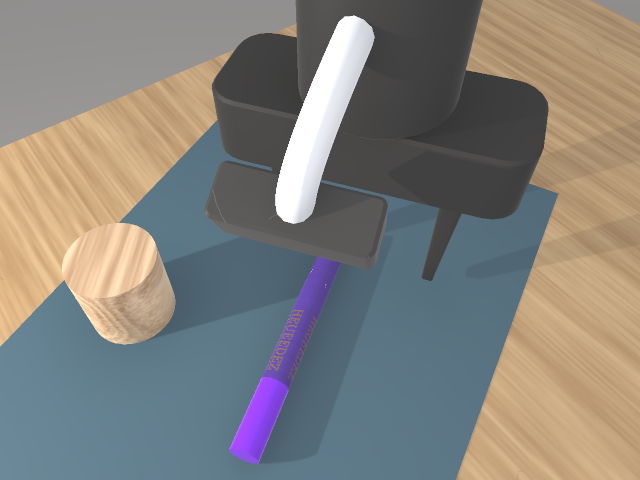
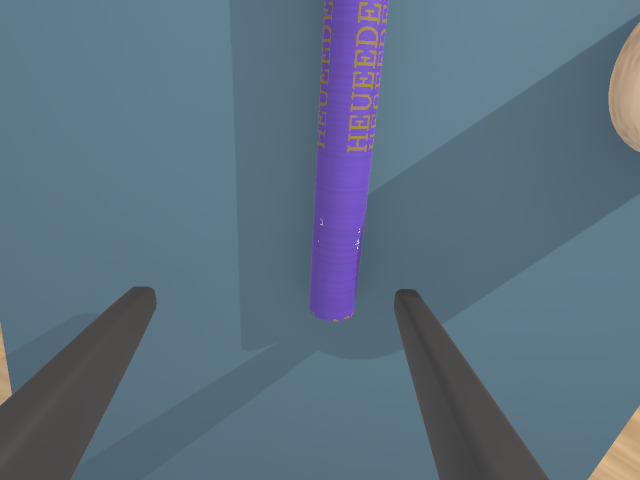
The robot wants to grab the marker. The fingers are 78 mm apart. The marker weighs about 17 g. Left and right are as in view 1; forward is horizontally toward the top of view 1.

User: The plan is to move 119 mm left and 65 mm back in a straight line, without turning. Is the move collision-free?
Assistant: No.
